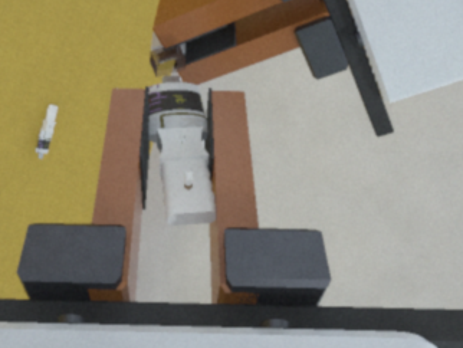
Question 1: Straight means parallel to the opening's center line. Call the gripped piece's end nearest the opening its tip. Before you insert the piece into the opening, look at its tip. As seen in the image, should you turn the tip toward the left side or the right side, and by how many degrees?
The right side, 7 degrees

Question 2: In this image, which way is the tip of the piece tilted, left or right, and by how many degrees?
Left, 7 degrees

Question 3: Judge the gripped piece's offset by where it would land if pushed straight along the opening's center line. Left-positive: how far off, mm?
-1.1 mm

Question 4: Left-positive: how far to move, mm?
1.1 mm

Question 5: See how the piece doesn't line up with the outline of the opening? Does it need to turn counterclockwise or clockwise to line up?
counterclockwise

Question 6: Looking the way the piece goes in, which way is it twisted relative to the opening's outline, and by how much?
Clockwise, 20°

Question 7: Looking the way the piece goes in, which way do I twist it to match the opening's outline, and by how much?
Counterclockwise, 20°
